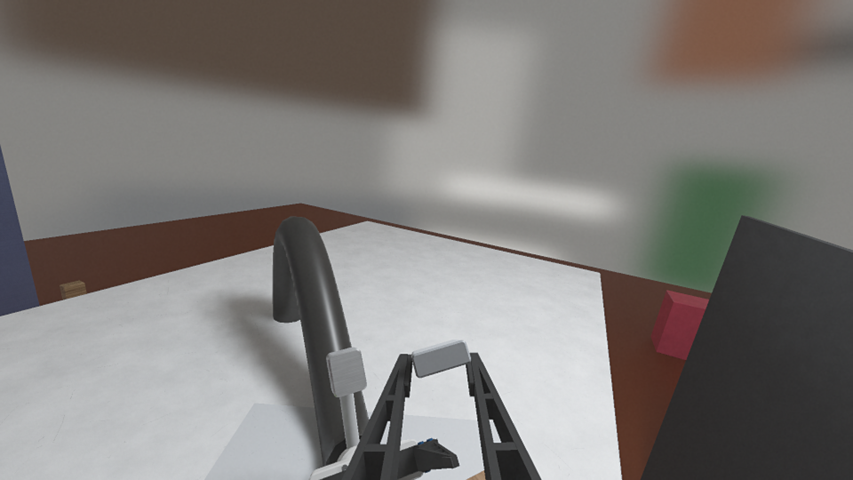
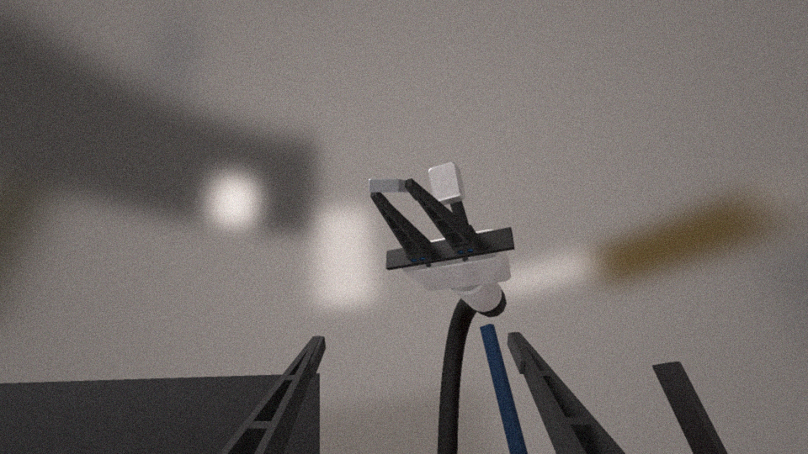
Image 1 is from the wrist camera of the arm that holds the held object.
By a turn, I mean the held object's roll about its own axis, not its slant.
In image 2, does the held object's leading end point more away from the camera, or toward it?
Toward
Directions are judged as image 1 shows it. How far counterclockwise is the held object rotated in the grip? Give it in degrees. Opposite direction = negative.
15
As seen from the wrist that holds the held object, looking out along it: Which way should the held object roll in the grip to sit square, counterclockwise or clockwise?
Clockwise
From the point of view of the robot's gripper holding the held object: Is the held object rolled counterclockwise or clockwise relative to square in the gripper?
Counterclockwise
